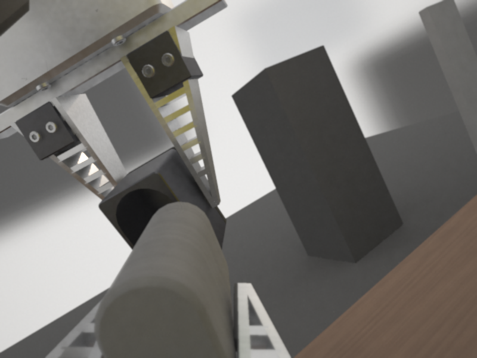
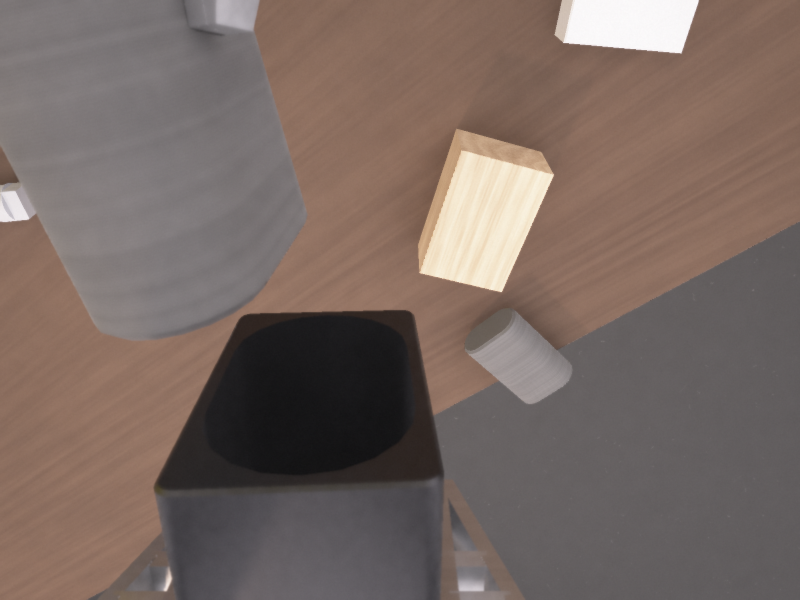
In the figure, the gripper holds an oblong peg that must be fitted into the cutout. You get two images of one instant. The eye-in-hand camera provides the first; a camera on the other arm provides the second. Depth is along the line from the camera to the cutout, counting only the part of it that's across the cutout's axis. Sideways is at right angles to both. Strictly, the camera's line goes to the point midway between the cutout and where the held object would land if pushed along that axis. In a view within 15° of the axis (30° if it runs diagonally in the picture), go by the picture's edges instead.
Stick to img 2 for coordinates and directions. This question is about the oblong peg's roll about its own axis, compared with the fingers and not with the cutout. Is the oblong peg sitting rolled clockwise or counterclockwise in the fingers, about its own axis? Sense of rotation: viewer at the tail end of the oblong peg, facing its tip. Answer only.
counterclockwise
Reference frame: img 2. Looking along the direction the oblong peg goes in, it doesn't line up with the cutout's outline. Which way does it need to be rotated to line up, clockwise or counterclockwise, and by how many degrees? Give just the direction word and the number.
counterclockwise 10
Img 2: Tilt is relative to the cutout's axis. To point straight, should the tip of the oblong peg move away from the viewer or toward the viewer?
toward
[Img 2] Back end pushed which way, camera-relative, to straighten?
Away from the camera.
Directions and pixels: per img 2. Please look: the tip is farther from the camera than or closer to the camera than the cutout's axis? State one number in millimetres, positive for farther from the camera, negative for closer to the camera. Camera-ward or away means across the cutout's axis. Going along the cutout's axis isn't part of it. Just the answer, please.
+7.4
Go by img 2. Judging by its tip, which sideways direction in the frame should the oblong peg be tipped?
Left
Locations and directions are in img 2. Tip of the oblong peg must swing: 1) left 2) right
1
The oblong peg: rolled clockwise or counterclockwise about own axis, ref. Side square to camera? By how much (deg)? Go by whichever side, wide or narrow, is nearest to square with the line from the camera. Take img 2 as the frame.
clockwise, 30°
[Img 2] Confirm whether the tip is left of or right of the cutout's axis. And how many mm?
left, 10.6 mm
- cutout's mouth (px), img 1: (160, 234)
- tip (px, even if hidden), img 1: (189, 251)
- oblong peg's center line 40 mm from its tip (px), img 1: (175, 325)
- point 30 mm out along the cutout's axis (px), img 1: (132, 290)
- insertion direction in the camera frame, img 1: [0.05, -0.37, 0.93]
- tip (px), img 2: (216, 267)
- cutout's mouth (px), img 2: (316, 375)
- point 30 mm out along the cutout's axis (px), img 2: (300, 118)
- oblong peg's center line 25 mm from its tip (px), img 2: (131, 47)
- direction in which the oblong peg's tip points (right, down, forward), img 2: [0.20, 0.86, 0.47]
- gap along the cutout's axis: 12.4 mm
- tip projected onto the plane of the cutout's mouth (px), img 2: (228, 358)
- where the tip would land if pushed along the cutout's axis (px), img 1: (195, 231)
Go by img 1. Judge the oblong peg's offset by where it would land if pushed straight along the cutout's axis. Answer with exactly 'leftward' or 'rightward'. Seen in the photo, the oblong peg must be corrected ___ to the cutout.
leftward
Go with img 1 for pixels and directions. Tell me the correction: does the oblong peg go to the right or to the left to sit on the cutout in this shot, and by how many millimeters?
To the left, 11.2 millimeters
